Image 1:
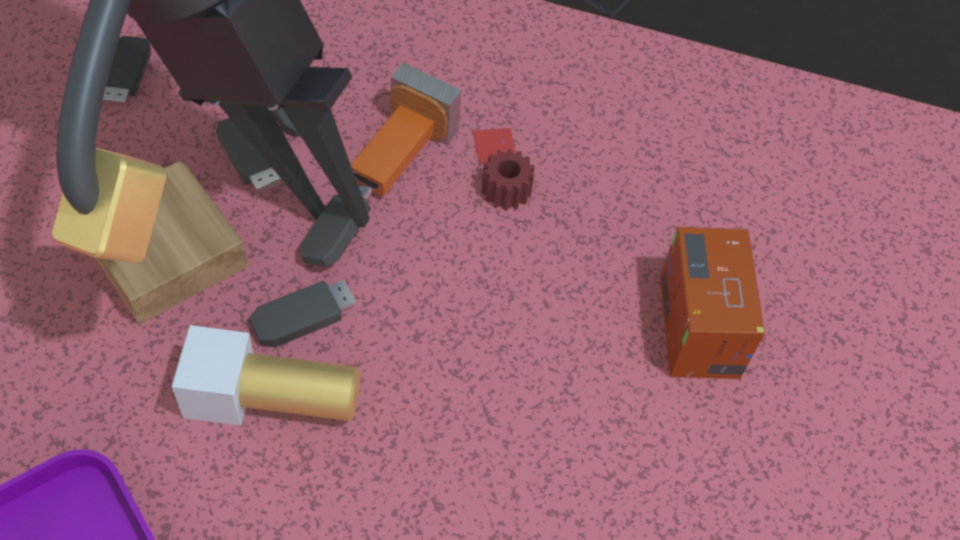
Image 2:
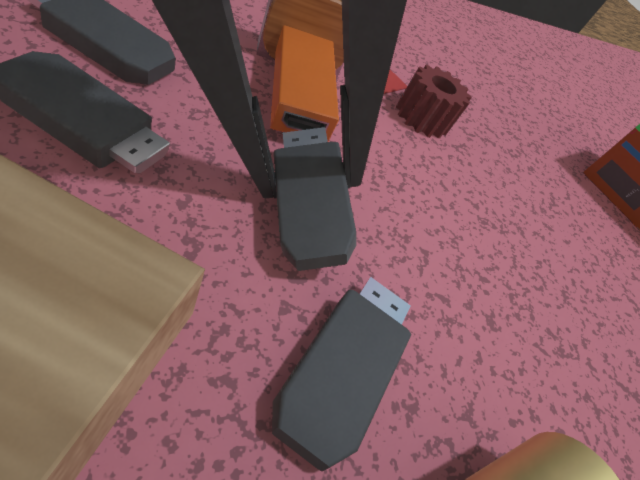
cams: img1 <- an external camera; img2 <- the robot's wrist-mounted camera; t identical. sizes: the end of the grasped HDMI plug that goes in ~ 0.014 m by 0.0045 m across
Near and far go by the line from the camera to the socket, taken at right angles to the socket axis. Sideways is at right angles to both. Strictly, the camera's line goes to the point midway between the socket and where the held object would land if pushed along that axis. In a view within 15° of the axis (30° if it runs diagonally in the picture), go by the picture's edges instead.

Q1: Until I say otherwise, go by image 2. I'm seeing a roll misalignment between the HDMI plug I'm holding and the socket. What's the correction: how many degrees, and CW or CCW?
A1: 24.0° CW
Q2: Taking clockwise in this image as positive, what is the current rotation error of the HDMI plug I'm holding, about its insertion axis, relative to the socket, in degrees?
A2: -24.0°
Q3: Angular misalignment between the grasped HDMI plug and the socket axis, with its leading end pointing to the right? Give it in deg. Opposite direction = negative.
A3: -5.3
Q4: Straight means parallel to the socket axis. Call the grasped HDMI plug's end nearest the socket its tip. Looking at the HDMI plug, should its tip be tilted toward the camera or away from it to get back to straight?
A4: away
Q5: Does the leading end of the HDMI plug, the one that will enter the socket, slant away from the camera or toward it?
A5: toward
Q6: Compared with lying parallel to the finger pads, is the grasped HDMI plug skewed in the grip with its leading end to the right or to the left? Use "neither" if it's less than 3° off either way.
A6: neither
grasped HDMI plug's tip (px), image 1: (360, 188)
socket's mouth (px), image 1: (366, 181)
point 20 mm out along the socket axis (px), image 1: (344, 208)
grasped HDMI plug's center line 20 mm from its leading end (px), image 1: (342, 217)
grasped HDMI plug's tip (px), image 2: (304, 134)
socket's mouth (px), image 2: (304, 124)
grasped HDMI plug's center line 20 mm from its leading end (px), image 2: (310, 179)
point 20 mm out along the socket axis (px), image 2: (304, 166)
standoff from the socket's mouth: 5 mm
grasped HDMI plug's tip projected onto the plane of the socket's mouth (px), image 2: (304, 124)
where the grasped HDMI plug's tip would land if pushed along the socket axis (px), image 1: (366, 181)
